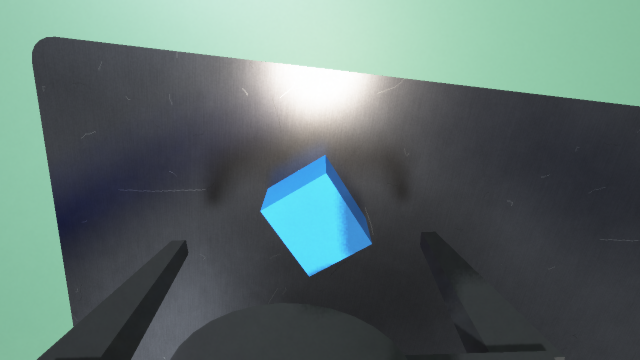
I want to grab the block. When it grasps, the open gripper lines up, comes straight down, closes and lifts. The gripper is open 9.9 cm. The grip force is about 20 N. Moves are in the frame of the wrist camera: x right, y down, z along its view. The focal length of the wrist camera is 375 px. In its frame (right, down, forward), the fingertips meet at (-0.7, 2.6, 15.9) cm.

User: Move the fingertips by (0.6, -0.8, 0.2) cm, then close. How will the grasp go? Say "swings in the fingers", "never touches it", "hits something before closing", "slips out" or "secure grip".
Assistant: secure grip
